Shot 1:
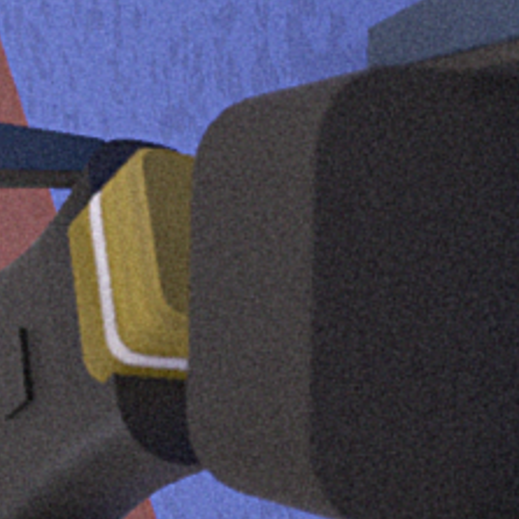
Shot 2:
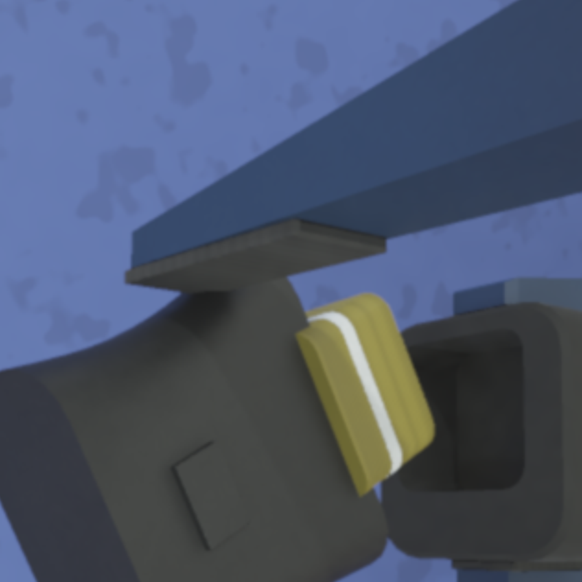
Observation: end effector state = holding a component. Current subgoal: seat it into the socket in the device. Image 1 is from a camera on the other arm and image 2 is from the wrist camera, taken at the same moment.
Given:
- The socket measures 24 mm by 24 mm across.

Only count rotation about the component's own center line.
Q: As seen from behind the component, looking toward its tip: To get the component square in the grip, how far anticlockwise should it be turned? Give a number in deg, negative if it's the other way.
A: -8
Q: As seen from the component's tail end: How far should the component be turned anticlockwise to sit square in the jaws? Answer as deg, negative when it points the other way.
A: -8
